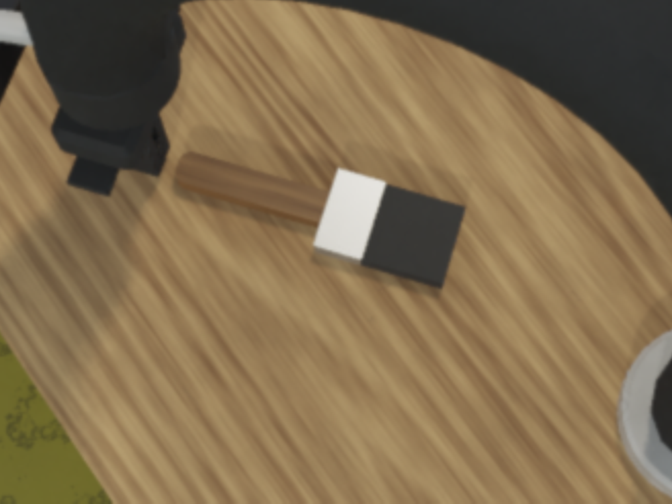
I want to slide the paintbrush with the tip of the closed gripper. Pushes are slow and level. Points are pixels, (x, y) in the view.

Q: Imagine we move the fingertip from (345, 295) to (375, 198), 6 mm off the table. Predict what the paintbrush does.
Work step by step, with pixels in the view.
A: In the view, it goes mostly up.
The center of mass is at (338, 214).
The push's line passes right of the center of mass.
Pushing up, right of the center of mass, turns it counterclockwise.
Answer: It slides, and turns counterclockwise by about 30° (seen from above).
